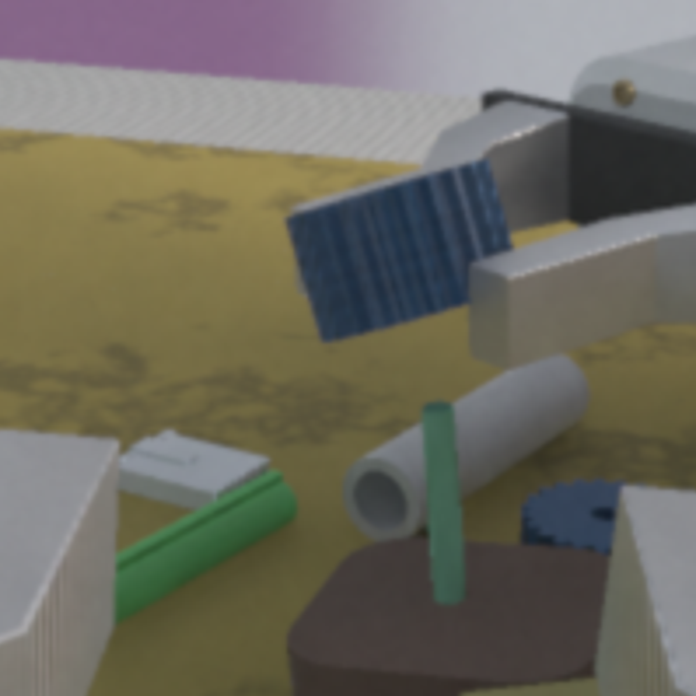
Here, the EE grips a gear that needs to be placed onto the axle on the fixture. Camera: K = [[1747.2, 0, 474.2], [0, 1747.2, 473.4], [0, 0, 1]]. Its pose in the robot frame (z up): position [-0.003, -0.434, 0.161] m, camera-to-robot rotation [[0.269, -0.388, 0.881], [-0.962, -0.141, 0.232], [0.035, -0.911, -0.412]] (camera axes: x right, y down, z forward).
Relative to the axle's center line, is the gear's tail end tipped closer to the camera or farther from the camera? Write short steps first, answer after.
If it were straight, the gear would be seen about 72° from end-on
It's seen about 87° from end-on
Its tail end leans 87 - 72 = 15° farther from the camera, so its leading end points closer to the camera
Final answer: Farther

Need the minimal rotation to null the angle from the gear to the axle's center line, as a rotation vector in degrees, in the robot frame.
[17, -10, 1]

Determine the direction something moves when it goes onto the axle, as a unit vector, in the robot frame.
[0.00, -0.09, -1.00]

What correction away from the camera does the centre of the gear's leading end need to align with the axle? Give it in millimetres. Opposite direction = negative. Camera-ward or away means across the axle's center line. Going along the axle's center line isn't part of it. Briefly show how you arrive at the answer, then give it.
Leading end at (422, 313), axle at (437, 406)
Gap along the axis ≈ 14.9 mm
Pushed straight on, it lands at (429, 404)
Its miss has a component of 2.0 px farther from the camera
Scale that way ≈ 2.27 px/mm
Offset = 2.0 / 2.27 = 0.9 mm
Final answer: -0.9

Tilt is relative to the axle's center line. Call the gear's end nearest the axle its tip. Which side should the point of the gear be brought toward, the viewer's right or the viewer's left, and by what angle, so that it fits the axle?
The viewer's left, 13°

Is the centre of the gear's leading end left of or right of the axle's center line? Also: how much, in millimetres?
Left, 1.3 mm

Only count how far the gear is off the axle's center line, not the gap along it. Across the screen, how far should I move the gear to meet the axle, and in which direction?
1.3 mm to the right
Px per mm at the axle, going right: 6.5
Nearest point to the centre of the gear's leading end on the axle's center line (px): (431, 314)
